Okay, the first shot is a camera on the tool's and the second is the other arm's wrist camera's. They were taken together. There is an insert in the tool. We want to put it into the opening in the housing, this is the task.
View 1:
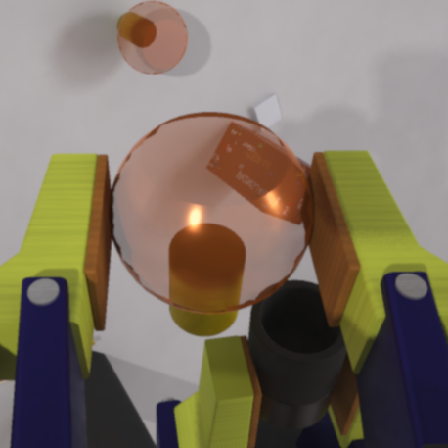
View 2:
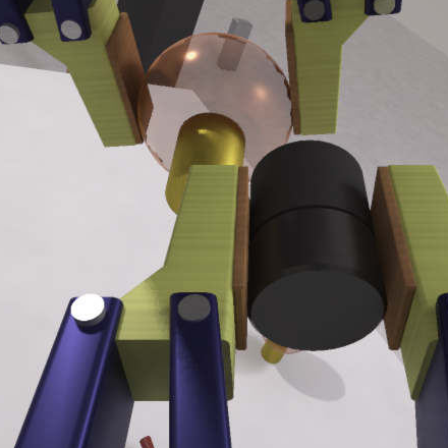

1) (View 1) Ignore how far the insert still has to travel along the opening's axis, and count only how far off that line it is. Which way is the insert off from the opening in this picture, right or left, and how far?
Left, 24 mm

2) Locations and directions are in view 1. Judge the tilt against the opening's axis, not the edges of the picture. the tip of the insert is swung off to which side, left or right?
left

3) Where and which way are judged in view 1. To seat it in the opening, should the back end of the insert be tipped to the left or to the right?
left
